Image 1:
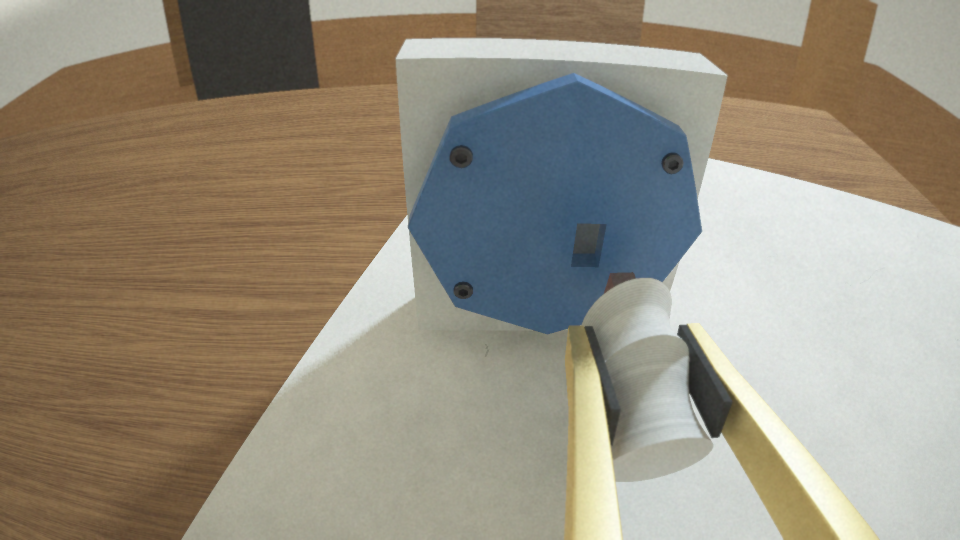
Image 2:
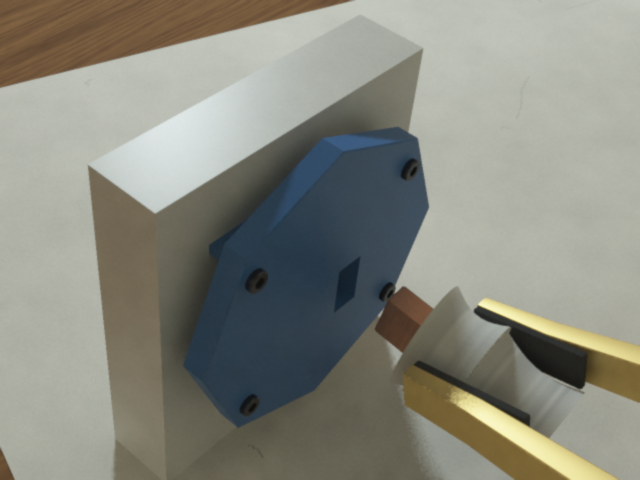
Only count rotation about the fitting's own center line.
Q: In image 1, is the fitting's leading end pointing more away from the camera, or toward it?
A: Away
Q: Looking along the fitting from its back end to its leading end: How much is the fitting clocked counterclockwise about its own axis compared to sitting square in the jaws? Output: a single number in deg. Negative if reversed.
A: -0.3
